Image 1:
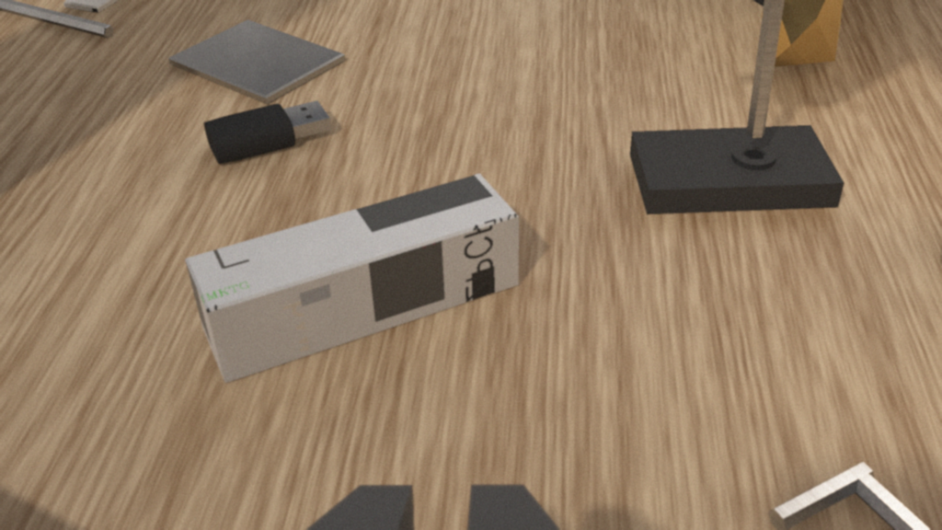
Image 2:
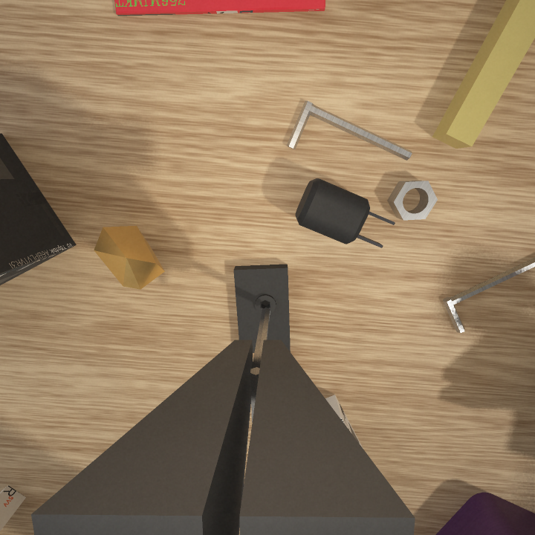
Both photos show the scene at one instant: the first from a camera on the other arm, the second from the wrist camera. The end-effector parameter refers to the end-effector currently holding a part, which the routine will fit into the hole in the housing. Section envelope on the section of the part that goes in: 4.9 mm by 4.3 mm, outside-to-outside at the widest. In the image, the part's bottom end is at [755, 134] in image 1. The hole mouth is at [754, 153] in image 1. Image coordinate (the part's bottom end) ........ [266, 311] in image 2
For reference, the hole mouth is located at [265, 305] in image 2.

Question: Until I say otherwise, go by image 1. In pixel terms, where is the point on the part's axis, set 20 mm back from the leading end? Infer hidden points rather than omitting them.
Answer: [764, 66]
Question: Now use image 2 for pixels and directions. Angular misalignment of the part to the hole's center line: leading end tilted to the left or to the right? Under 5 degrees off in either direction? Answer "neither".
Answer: neither
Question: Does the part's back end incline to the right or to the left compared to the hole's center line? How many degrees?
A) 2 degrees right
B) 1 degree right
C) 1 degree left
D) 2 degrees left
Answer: D
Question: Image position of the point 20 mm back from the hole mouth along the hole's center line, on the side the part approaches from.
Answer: [264, 320]
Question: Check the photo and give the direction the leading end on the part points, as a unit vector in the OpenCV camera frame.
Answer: [0.06, -0.30, 0.95]
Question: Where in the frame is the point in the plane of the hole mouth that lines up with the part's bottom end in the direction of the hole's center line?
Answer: [266, 306]
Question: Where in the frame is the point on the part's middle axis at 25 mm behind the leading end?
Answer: [262, 333]
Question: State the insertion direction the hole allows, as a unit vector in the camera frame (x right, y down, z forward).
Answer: [0.02, -0.28, 0.96]
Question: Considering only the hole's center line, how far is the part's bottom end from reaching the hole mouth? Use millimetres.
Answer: 6.2 mm
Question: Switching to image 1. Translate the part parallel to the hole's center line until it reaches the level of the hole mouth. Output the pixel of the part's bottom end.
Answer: [751, 154]
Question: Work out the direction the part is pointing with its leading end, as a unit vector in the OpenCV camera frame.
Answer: [0.04, 0.81, 0.59]
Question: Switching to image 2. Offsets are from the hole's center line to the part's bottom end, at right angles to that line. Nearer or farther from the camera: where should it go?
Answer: nearer
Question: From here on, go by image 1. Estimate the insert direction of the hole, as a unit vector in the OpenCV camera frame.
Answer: [0.02, 0.78, 0.63]
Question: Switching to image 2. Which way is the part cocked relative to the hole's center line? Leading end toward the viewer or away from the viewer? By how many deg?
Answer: 1 degree toward
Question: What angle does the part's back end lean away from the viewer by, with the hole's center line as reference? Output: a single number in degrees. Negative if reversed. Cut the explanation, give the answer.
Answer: 1
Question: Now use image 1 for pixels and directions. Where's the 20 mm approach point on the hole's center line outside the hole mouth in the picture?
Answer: [766, 88]
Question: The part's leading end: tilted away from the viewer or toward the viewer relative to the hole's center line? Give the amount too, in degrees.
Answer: 2 degrees toward
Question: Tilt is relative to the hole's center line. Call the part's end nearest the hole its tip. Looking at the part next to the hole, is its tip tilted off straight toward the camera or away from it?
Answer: Its tip is tilted off toward the camera.
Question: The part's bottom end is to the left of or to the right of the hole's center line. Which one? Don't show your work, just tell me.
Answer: Left
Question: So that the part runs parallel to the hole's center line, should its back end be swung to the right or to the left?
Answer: Right
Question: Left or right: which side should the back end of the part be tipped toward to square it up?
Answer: Right
